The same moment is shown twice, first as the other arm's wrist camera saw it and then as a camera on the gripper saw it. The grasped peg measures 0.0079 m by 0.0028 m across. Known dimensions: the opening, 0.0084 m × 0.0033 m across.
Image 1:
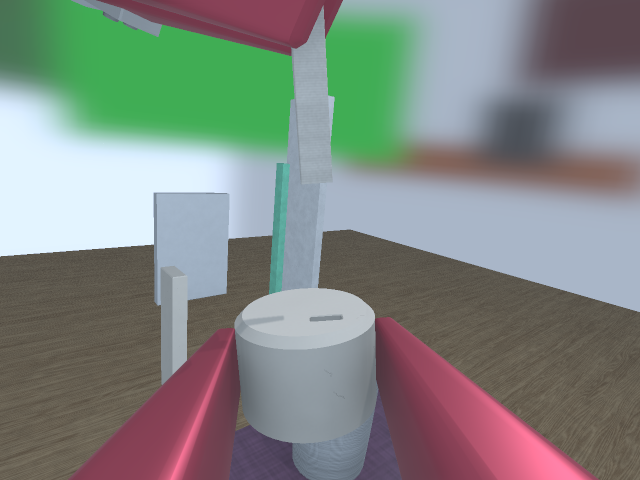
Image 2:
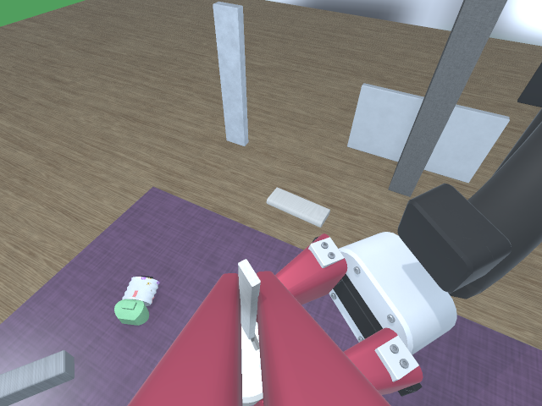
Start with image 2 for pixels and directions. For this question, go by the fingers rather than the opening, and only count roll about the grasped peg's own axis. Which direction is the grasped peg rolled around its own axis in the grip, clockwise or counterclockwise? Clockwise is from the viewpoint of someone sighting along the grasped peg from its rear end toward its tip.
counterclockwise
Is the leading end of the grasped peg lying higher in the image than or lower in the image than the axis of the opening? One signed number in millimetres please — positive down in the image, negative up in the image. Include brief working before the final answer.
Tip at (247, 329), opening at (255, 341)
Gap along the axis ≈ 34.4 mm
Pushed straight in, it lands at (247, 346)
Its miss has a component of 5.1 px down in the image
Scale that way ≈ 2.04 px/mm
Offset = 5.1 / 2.04 = 2.5 mm
Answer: 2.5
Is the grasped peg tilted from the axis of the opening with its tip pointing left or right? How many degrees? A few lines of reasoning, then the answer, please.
Tip at (247, 329)
50 mm back along its center line: (248, 290)
If it were straight, that would be at (246, 288)
The difference has a component of 2.1 px right
At about 3.26 px/mm, that's 2.1 / 3.26 = 0.6 mm
Its rear end leans asin(0.6 / 50) = 1° that way, so its tip points left
Answer: left, 1 deg
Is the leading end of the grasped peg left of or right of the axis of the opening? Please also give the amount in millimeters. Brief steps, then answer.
Tip at (247, 329), opening at (255, 341)
Gap along the axis ≈ 34.4 mm
Pushed straight in, it lands at (247, 346)
Its miss has a component of 7.4 px left
Scale that way ≈ 1.9 px/mm
Offset = 7.4 / 1.9 = 3.9 mm
Answer: left, 3.9 mm
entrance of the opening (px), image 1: (325, 317)
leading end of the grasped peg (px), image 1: (316, 183)
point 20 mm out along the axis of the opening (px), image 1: (322, 242)
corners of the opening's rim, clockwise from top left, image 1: (309, 316), (341, 314), (342, 319), (309, 321)
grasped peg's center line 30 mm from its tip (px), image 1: (308, 55)
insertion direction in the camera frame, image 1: [0.05, 0.98, 0.20]
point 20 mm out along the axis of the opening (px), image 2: (255, 332)
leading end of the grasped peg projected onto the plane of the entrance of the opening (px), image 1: (322, 311)
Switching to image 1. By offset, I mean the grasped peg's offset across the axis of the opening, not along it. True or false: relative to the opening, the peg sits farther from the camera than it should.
True
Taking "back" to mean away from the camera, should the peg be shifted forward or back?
forward
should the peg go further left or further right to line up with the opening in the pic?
further right
